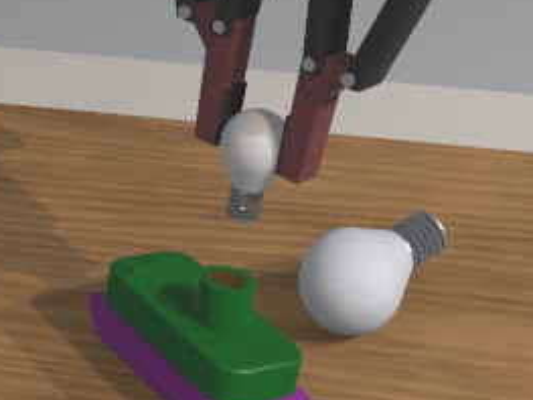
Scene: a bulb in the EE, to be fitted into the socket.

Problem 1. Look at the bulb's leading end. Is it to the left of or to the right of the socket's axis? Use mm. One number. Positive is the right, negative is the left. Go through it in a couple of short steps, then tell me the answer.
Leading end at [241, 216], socket at [228, 278]
Gap along the axis ≈ 23.5 mm
Pushed straight in, it lands at [229, 278]
Its miss has a component of 1.1 px to the right
Scale that way ≈ 2.89 px/mm
Offset = 1.1 / 2.89 = 0.4 mm
=> 0.4
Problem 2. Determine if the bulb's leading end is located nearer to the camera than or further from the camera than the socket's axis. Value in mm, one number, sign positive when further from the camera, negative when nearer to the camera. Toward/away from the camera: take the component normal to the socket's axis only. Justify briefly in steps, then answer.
Leading end at [241, 216], socket at [228, 278]
Gap along the axis ≈ 23.5 mm
Pushed straight in, it lands at [229, 278]
Its miss has a component of 0.8 px further from the camera
Scale that way ≈ 1.31 px/mm
Offset = 0.8 / 1.31 = 0.6 mm
=> 0.6
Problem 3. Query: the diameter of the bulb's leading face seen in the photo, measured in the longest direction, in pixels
33
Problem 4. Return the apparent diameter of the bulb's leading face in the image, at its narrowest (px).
14
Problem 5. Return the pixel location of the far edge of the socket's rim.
[229, 270]
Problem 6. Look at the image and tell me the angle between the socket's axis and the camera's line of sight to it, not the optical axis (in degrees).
64
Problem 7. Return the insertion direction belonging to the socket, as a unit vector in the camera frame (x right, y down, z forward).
[-0.18, 0.96, 0.23]
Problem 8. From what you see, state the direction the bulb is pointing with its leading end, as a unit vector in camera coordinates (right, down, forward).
[-0.18, 0.96, 0.23]
